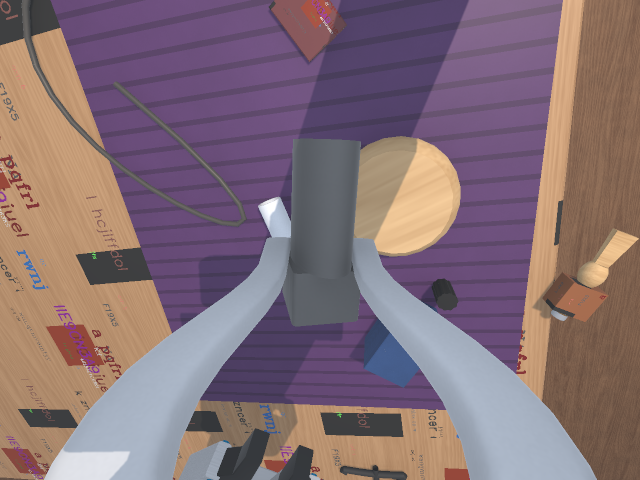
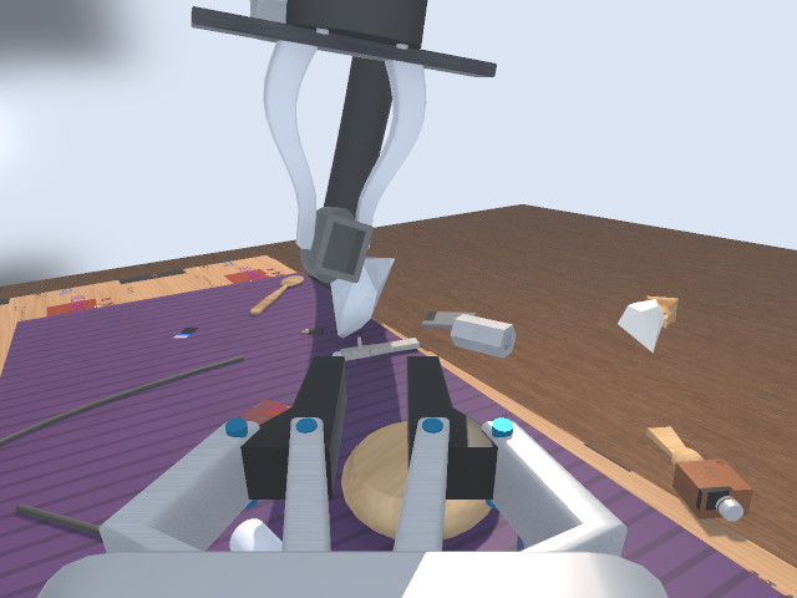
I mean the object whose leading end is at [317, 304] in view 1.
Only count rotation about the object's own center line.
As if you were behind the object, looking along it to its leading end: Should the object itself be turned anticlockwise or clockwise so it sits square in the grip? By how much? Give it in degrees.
clockwise, 13°

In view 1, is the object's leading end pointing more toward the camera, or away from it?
away

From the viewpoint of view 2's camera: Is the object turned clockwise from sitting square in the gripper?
yes
